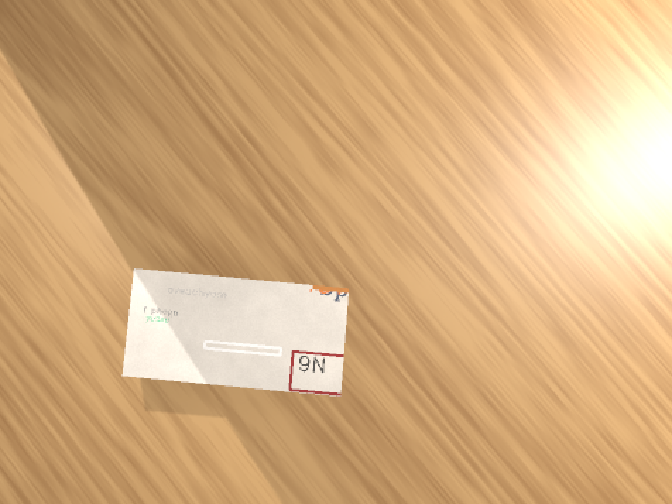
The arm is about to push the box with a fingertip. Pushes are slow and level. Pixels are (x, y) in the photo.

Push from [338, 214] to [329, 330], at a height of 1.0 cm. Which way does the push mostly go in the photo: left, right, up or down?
down

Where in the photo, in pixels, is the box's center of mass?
[236, 330]

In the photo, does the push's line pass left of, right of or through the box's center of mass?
Right of it

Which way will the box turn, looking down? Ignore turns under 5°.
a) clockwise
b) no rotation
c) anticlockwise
a
